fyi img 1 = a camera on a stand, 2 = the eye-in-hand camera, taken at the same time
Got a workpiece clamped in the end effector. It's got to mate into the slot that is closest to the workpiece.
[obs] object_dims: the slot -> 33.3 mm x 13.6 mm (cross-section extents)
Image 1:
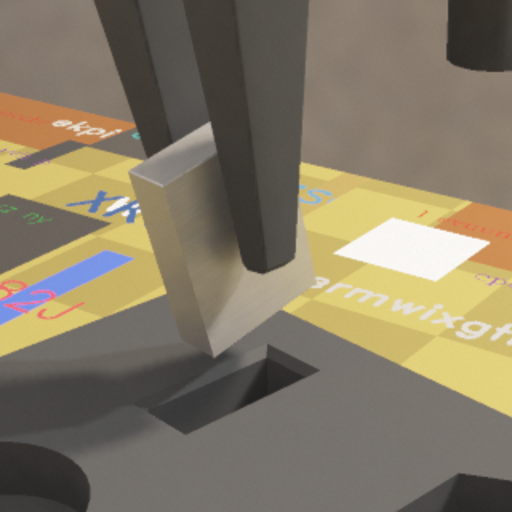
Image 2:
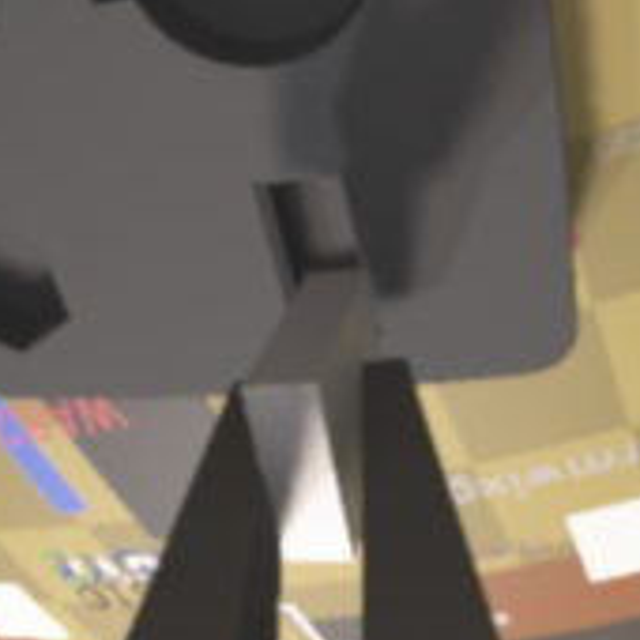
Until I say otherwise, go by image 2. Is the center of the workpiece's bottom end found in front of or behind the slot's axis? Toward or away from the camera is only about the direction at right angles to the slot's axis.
behind
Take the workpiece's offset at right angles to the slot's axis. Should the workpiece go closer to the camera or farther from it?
Closer
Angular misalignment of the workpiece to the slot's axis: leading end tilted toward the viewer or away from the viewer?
away
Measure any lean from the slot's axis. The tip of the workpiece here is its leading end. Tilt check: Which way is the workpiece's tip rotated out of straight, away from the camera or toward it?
The tip is rotated 12° away from the camera.
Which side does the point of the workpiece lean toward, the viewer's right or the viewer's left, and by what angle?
The viewer's right, 6°
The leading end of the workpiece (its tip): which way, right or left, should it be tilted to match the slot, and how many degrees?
Left, 6°
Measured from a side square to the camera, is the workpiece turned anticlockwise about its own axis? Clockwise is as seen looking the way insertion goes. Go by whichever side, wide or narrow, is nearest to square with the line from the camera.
yes
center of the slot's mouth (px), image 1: (228, 386)
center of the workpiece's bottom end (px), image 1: (250, 311)
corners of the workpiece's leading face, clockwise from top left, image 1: (181, 340), (283, 268), (317, 283), (214, 358)
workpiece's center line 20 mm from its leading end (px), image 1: (230, 233)
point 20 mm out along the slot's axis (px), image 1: (223, 300)
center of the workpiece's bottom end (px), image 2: (351, 347)
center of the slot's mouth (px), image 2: (320, 262)
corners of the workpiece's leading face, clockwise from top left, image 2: (308, 272), (367, 267), (392, 417), (336, 419)
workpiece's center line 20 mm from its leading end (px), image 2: (329, 404)
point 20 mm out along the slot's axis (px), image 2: (304, 330)
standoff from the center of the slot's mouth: 12 mm
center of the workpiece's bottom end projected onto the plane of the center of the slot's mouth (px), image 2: (357, 307)
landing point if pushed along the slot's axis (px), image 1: (253, 360)
